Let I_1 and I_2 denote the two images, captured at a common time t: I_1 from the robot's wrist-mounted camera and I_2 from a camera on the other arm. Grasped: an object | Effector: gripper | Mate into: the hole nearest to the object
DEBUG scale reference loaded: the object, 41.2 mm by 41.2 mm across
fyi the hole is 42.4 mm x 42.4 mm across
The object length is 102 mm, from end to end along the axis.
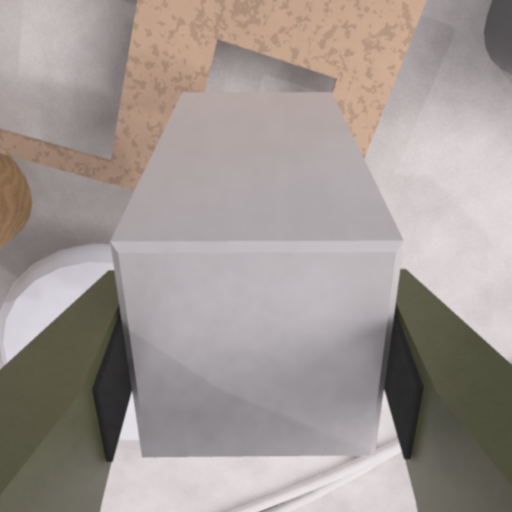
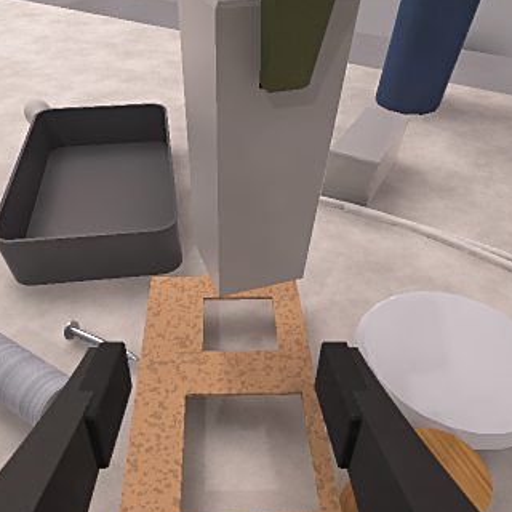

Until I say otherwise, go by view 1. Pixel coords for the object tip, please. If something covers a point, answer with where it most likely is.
[257, 165]
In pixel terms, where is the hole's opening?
[260, 121]
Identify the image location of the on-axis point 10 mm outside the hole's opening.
[260, 128]
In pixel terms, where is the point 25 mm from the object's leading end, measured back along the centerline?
[257, 194]
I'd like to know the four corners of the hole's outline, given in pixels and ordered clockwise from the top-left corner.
[217, 39], [337, 78], [297, 193], [188, 161]
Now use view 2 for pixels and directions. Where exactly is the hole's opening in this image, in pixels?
[239, 322]
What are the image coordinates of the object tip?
[246, 262]
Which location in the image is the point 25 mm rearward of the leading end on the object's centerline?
[248, 217]
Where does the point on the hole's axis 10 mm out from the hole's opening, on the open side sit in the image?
[240, 310]
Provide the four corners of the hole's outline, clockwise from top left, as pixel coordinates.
[203, 297], [272, 296], [279, 350], [202, 351]
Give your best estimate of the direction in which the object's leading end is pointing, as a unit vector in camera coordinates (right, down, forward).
[0.00, 0.61, 0.79]
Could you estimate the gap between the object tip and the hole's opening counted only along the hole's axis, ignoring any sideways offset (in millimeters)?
44.7
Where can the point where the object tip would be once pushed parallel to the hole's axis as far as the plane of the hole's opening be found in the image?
[242, 323]
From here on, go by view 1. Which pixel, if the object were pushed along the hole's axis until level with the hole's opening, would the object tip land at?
[257, 126]
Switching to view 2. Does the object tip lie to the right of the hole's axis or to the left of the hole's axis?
Right
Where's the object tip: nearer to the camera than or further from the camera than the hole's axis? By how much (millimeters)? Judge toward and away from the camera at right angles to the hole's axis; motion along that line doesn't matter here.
0.5 mm nearer
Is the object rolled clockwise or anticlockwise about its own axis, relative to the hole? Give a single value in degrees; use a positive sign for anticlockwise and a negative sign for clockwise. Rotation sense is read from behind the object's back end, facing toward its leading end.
17
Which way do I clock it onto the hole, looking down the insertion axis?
Clockwise
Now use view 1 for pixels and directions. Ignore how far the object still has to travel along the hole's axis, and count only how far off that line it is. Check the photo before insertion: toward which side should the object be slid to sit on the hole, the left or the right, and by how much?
The right, 1.2 mm
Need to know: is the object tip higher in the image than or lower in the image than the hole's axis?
Lower
